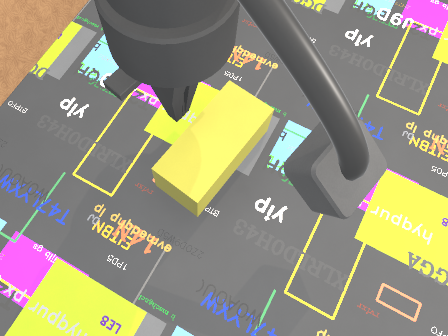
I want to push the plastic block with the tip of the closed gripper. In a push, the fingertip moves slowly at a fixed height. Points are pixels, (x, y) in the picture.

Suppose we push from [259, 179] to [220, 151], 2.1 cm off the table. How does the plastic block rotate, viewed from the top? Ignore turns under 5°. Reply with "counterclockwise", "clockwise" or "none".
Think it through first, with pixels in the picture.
In the picture, it goes mostly left.
The center of mass is at [213, 148].
The push's line passes through the center of mass.
Pushing left, through the center of mass, slides it with almost no turn.
Answer: none
